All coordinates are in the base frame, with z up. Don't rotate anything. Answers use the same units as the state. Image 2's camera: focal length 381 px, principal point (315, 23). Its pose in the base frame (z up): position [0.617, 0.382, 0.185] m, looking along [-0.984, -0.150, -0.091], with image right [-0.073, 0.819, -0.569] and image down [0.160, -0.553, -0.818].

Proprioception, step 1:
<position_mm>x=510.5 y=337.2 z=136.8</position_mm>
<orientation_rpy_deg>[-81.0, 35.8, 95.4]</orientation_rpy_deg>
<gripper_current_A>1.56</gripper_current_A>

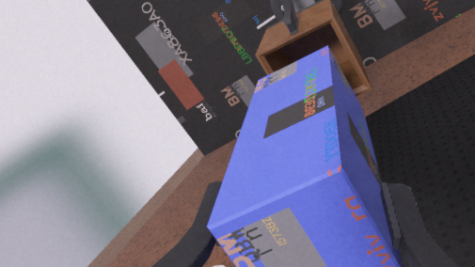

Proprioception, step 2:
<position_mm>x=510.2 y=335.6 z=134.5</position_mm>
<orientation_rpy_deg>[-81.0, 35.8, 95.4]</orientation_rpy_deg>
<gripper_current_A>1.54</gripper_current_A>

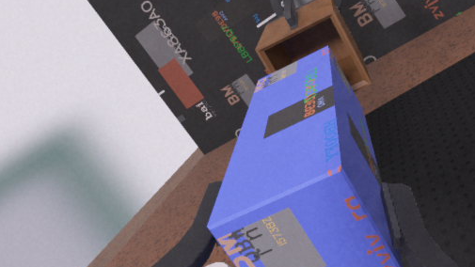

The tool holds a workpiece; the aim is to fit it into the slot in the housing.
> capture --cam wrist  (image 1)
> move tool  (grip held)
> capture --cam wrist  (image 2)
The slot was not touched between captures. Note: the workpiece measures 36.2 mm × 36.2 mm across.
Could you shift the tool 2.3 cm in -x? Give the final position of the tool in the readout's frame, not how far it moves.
x=487.2 y=335.6 z=134.5

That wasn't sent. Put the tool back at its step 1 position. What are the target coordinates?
x=510.5 y=337.2 z=136.8
